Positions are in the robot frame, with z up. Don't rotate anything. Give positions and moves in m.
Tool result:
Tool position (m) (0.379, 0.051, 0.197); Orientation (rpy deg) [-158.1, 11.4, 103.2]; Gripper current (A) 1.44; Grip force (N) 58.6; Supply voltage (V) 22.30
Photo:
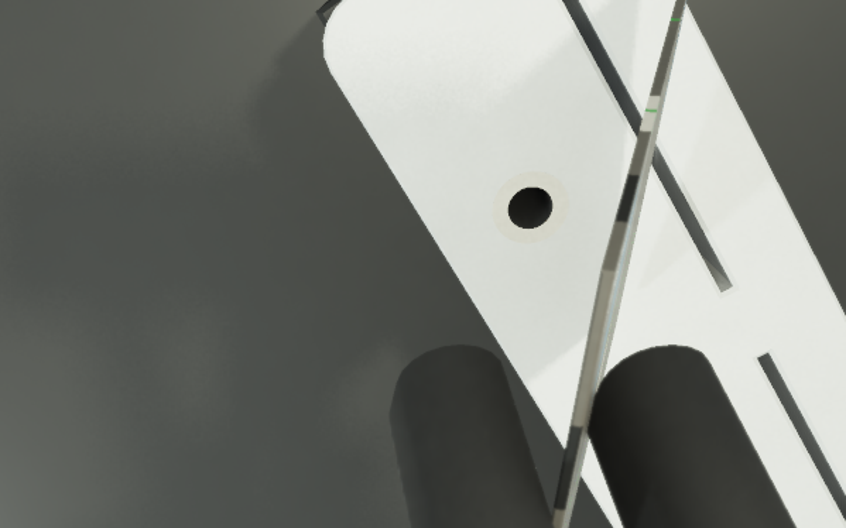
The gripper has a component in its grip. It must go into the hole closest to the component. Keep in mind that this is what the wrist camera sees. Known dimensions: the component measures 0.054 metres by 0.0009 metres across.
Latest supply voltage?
22.30 V
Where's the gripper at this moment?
(0.379, 0.051, 0.197)
